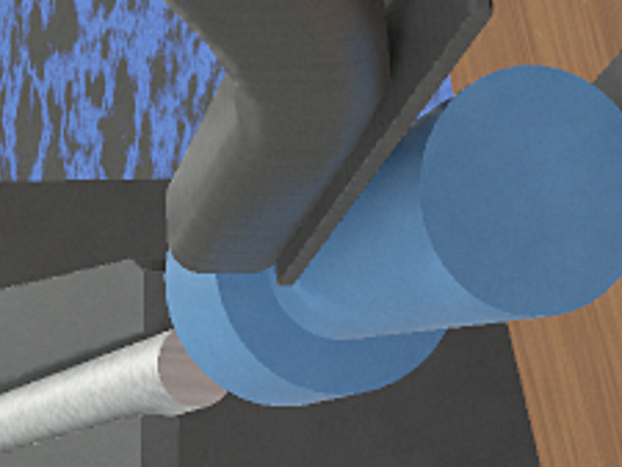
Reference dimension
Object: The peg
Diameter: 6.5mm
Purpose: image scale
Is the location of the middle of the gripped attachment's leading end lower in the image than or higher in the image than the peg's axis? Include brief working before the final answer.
Leading end at (281, 282), peg at (196, 365)
Gap along the axis ≈ 17.7 mm
Pushed straight on, it lands at (165, 327)
Its miss has a component of 46.6 px toward the top of the picture
Scale that way ≈ 12.95 px/mm
Offset = 46.6 / 12.95 = 3.6 mm
Answer: higher
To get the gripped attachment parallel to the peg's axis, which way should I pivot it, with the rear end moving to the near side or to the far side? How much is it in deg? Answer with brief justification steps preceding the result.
If it were straight, the gripped attachment would be seen about 31° from end-on
It's seen about 27° from end-on
Its rear end leans 31 - 27 = 4° to the near side, so its leading end points to the far side
Answer: 4° to the far side
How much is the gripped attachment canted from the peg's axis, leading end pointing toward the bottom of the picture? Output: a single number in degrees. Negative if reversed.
-1
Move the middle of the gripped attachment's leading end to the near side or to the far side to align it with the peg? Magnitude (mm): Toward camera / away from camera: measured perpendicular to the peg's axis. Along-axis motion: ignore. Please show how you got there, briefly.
Leading end at (281, 282), peg at (196, 365)
Gap along the axis ≈ 17.7 mm
Pushed straight on, it lands at (165, 327)
Its miss has a component of 17.1 px to the near side
Scale that way ≈ 11.85 px/mm
Offset = 17.1 / 11.85 = 1.4 mm
Answer: 1.4 mm to the far side
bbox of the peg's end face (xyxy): [157, 323, 234, 407]
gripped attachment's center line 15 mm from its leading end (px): (393, 242)
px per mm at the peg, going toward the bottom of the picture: 12.9
